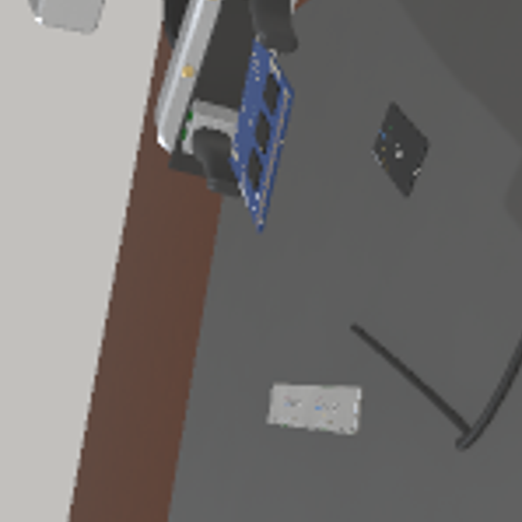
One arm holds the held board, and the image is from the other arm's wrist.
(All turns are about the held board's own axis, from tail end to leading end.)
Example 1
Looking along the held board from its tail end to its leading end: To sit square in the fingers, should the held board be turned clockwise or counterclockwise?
Counterclockwise
